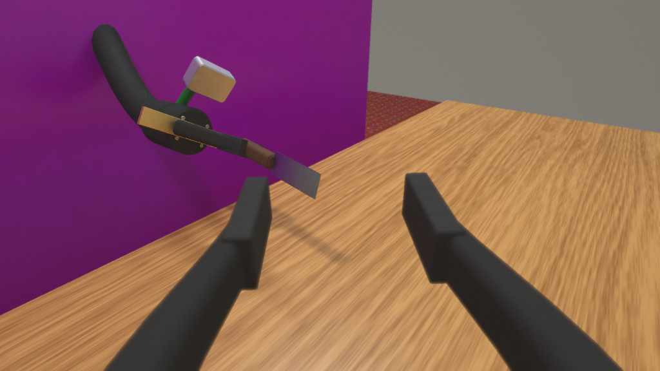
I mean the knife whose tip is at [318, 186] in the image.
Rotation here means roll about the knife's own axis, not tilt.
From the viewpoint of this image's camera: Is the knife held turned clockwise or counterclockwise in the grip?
counterclockwise
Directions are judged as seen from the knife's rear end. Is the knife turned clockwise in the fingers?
yes
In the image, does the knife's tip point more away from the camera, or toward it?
toward
